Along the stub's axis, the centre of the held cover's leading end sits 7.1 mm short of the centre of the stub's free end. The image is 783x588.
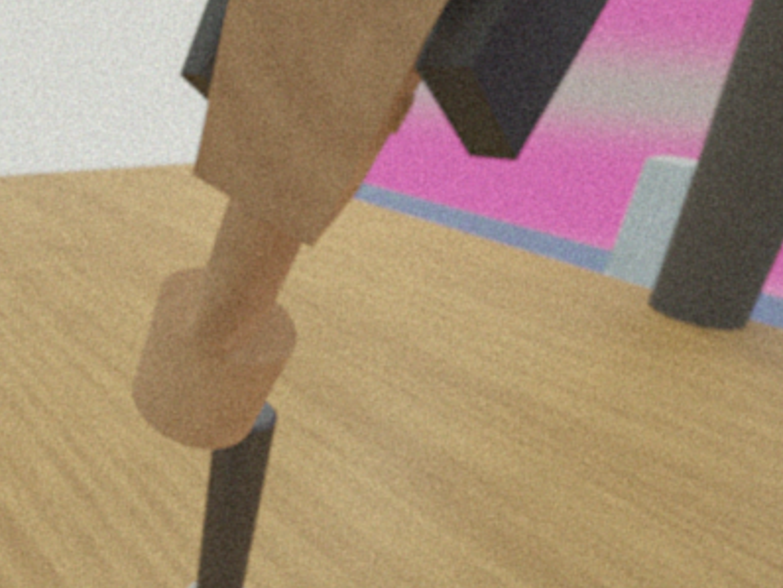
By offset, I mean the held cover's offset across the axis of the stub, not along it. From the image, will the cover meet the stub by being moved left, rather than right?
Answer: No
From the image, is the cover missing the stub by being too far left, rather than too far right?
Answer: Yes
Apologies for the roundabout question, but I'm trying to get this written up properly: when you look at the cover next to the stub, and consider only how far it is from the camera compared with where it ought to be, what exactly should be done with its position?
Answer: Move it farther from the camera
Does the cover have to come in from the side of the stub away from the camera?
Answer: No
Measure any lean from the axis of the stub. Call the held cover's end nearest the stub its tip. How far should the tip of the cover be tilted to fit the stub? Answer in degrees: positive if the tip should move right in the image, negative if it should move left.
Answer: +12.8°
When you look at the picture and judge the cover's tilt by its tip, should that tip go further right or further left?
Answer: The tip should go further right.
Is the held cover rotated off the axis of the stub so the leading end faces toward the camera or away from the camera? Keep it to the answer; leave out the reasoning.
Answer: Away
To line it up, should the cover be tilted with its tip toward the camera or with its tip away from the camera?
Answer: Tilt it 10.5° with its tip toward the camera.
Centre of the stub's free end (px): [247, 408]
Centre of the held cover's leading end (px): [195, 401]
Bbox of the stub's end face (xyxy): [221, 394, 273, 424]
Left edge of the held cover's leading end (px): [133, 382]
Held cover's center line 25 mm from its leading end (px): [236, 301]
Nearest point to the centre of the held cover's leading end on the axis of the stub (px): [251, 381]
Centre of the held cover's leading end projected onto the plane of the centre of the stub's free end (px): [192, 430]
